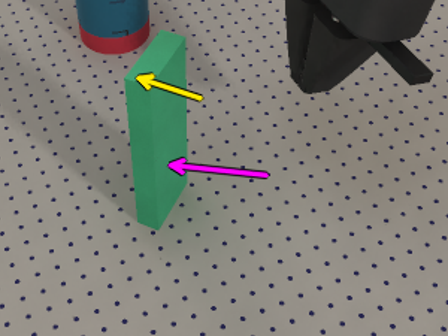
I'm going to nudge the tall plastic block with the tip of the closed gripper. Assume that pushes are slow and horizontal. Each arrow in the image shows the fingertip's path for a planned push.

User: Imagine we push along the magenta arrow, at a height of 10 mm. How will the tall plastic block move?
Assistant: It slides, and turns counterclockwise by about 35° (seen from above).
